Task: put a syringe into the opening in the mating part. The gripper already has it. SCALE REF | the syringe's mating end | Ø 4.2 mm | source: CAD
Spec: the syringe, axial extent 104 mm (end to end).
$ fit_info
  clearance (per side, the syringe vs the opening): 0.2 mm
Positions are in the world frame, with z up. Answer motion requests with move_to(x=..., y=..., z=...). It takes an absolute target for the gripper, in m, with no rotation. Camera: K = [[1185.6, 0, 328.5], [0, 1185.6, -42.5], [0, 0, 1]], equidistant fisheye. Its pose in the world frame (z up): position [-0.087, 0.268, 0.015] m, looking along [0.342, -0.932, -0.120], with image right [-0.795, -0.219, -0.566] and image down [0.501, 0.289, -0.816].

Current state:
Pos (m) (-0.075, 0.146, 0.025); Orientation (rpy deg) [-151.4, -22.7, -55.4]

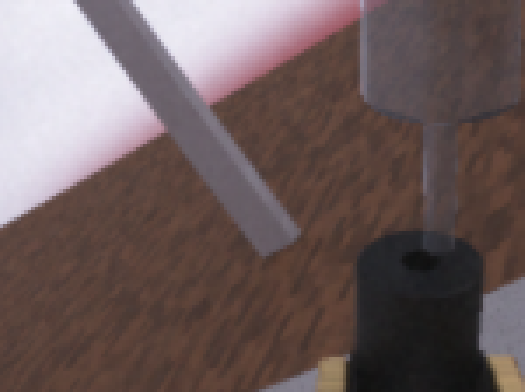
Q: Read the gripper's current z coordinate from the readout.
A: 0.025 m
